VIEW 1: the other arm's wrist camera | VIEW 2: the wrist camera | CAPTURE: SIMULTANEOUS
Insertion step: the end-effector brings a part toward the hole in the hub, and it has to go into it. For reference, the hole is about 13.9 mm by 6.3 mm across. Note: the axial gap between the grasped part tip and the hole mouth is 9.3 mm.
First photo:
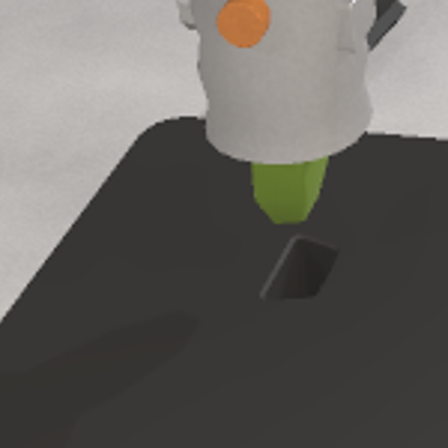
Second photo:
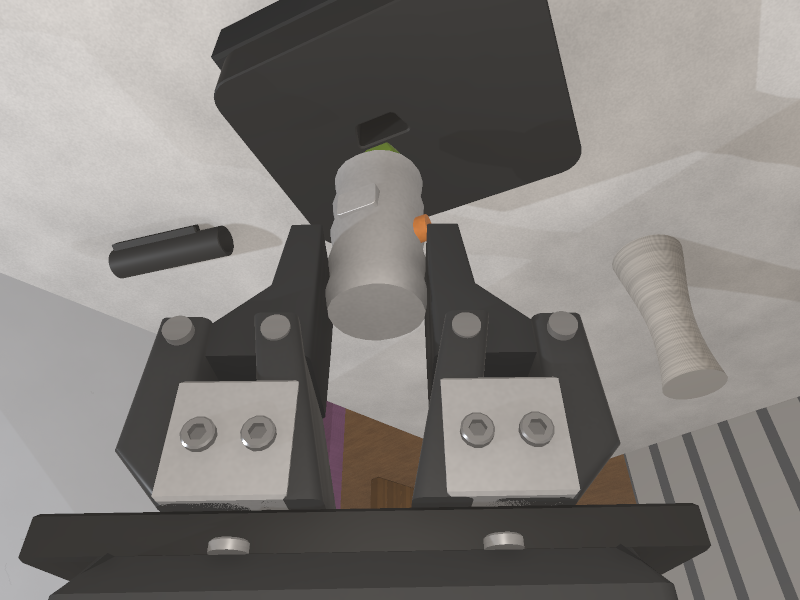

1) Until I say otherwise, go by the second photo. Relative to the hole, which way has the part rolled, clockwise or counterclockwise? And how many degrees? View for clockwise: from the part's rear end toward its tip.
0.0 degrees
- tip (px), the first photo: [297, 206]
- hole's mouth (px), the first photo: [303, 268]
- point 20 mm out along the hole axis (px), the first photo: [289, 129]
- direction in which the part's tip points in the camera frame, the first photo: [0.13, 0.84, 0.53]
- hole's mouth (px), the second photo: [379, 129]
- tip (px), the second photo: [379, 151]
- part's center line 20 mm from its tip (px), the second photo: [378, 208]
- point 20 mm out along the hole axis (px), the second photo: [378, 181]
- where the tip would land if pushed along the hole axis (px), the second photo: [379, 128]
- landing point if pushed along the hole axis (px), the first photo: [303, 269]
